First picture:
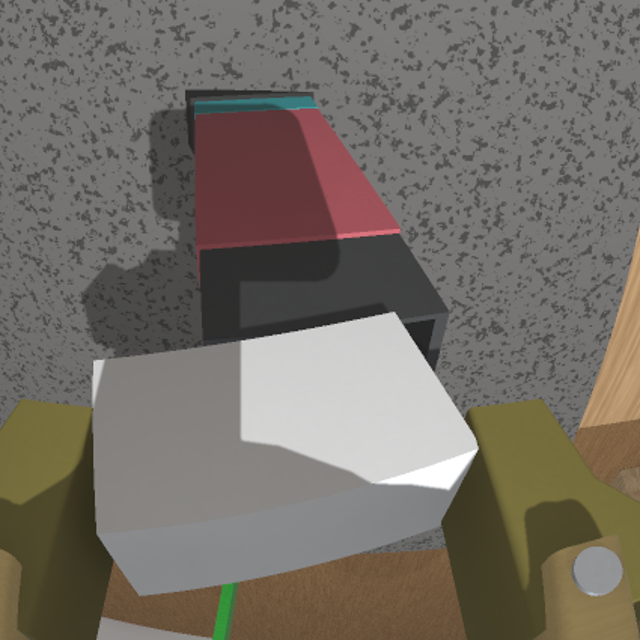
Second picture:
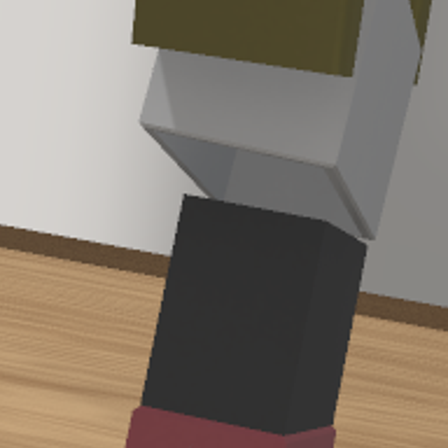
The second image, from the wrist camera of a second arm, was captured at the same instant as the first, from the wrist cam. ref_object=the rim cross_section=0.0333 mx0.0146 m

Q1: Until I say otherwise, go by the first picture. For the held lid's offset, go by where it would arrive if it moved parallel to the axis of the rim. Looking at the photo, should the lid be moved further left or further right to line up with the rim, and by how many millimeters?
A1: Further right, 10.8 mm
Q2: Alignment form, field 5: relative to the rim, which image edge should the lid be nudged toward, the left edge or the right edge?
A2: Right edge
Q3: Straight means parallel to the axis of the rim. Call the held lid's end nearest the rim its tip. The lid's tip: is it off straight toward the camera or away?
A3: Toward, by 3°.
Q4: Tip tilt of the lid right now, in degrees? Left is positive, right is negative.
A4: +6°
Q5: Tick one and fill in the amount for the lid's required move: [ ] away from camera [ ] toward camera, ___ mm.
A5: Away from camera, 2.0 mm
